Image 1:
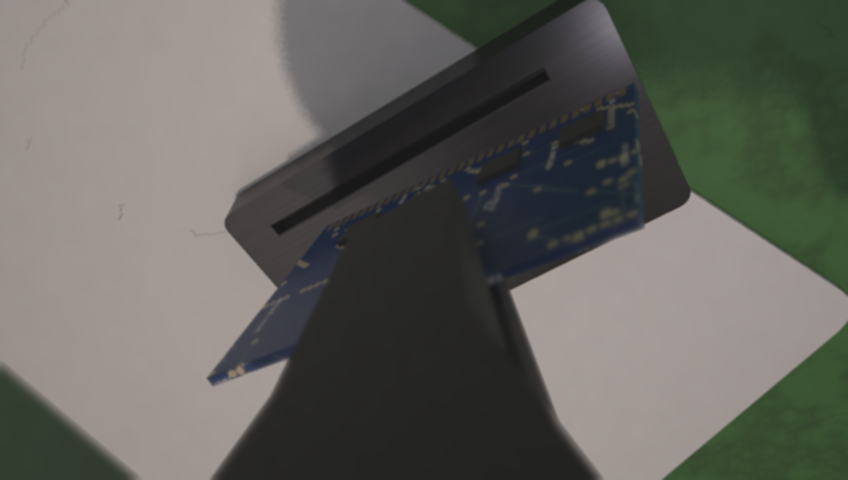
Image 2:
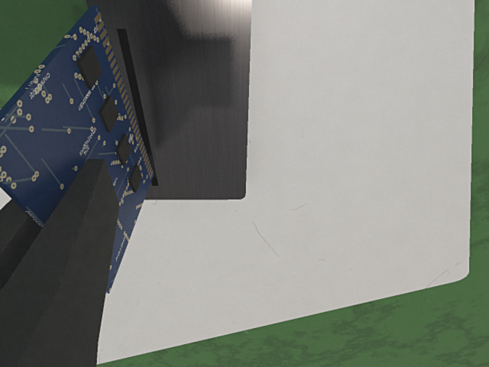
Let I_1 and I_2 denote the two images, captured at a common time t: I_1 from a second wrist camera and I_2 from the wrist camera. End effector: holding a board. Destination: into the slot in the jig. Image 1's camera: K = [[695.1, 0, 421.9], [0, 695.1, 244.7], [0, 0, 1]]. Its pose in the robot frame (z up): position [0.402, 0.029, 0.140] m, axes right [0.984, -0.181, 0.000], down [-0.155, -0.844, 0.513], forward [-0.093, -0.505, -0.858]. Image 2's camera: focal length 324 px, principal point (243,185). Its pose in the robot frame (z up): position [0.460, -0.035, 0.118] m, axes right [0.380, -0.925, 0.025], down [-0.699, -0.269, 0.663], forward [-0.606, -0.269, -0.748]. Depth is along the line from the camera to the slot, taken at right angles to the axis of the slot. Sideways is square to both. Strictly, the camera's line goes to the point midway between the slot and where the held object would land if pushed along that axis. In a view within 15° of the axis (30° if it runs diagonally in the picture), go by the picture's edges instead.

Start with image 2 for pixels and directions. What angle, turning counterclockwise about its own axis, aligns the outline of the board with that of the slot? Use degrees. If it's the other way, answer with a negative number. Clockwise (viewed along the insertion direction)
0
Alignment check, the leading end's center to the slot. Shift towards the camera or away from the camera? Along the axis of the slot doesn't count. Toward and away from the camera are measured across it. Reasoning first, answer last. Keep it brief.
Image 2: leading end at (130,110), slot at (141,121)
Image 1: leading end at (465,165), slot at (401,157)
Let g be the gap along the axis, d the offset away from image 2's camera, and s the offset to the right in image 2
s ≈ -4.5 mm
In image 2 it looks -2.1 mm out along the axis: 0.56 g + 0.83 d + 0.03 s = -2.1
In image 1 it looks 11.6 mm across the axis (right is positive): -1.0 d + 0.1 s = 11.6
Solving: g = 14.4 mm, d = -12.0 mm
Final answer: away
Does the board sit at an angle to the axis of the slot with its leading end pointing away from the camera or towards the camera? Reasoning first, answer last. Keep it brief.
Leading end at (130,110)
20 mm back along its center line: (107,156)
If it were straight, that would be at (113,146)
The difference has a component of 13.6 px away from the camera
At about 2.76 px/mm, that's 13.6 / 2.76 = 4.9 mm
Its back end leans asin(4.9 / 20) = 14° that way, so its leading end points towards the camera
Final answer: towards
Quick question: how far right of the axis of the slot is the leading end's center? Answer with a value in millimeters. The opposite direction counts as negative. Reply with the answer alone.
-4.5
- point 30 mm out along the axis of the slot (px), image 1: (397,231)
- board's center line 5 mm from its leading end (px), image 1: (459,176)
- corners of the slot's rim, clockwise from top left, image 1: (271,226), (542,69), (548,80), (278,235)
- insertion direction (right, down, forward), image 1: [0.00, -0.51, 0.86]
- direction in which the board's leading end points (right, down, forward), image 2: [0.12, -0.79, 0.60]
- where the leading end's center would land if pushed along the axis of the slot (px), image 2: (140,89)
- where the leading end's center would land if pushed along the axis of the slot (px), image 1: (461,135)
